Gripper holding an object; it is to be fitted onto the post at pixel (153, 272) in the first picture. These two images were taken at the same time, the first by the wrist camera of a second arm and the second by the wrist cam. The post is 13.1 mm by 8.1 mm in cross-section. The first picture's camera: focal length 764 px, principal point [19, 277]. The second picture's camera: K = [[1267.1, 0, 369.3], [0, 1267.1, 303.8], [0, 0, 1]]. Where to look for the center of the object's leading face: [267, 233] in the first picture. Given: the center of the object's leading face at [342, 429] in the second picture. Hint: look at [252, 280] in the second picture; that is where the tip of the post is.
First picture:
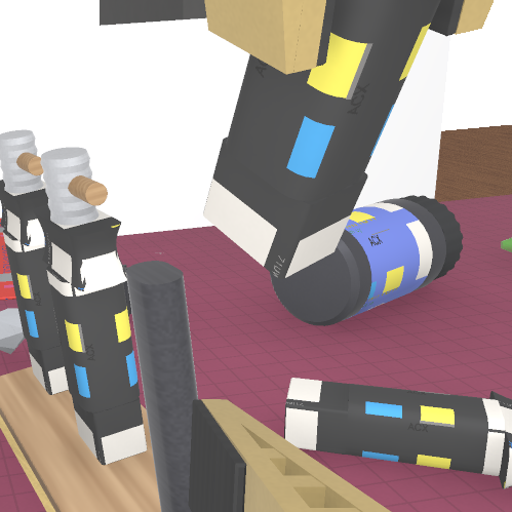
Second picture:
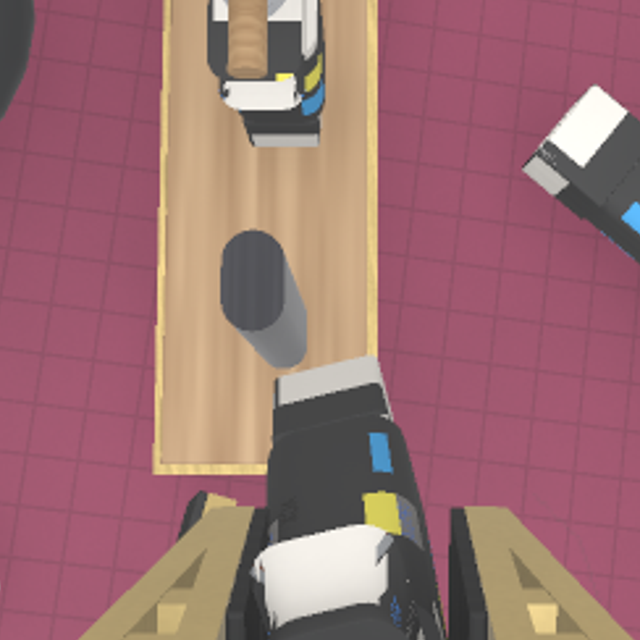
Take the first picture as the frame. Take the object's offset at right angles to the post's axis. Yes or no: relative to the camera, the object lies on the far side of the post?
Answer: No

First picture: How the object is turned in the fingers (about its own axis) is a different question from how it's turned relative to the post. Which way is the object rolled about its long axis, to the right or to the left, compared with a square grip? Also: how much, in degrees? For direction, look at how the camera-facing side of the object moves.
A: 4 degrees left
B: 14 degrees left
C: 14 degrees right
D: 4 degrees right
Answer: C

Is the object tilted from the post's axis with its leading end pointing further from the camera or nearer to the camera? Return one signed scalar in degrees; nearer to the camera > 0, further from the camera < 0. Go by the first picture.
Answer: -25

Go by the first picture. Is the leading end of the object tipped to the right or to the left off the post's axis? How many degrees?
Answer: 16 degrees left

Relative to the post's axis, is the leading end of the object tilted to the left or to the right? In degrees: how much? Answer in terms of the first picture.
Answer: 16 degrees left

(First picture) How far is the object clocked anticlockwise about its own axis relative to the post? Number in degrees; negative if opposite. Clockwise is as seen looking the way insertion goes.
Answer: 14

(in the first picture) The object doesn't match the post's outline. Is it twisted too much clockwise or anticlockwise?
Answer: anticlockwise
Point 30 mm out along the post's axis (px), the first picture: [131, 107]
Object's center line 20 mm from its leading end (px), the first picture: [304, 127]
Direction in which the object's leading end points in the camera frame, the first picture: [-0.03, 0.69, 0.72]
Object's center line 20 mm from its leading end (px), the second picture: [349, 517]
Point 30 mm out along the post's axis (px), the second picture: [226, 236]
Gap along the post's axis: 9.0 mm
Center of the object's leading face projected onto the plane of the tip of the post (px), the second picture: [343, 432]
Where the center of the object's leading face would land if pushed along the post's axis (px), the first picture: [271, 285]

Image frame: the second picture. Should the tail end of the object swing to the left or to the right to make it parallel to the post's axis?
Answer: Left

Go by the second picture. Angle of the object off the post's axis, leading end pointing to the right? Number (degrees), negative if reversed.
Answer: -3

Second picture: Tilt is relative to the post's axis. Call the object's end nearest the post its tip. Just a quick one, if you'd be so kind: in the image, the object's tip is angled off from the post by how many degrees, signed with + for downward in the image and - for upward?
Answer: -29°

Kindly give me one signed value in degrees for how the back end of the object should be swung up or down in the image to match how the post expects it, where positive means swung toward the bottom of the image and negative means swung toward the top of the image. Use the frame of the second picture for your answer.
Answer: -29°
